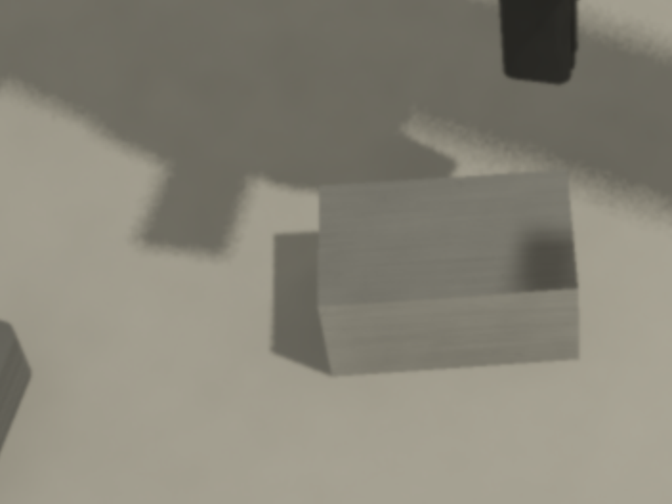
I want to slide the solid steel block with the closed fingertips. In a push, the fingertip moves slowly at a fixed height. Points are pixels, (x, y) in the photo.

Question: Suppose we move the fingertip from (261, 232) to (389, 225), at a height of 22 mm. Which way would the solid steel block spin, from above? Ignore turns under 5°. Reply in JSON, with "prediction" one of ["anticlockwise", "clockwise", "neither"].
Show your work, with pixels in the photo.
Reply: In the photo, it goes mostly right.
The center of mass is at (449, 273). Projected to the push's height, it's at (449, 267).
The push's line passes above the center of mass.
Pushing right, above the center of mass, turns it clockwise.
Answer: {"prediction": "clockwise"}
